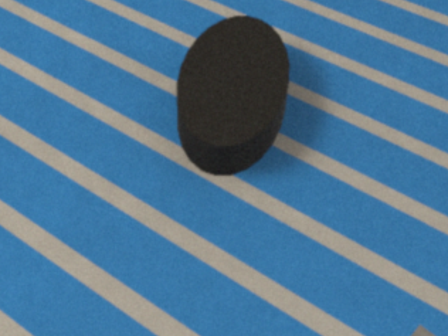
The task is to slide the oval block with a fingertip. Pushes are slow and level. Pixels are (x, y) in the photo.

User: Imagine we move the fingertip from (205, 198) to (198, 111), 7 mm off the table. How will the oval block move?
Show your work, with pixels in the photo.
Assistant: In the photo, it goes mostly up.
The center of mass is at (233, 89).
The push's line passes left of the center of mass.
Pushing up, left of the center of mass, turns it clockwise.
Answer: It slides, and turns clockwise by about 25° (seen from above).
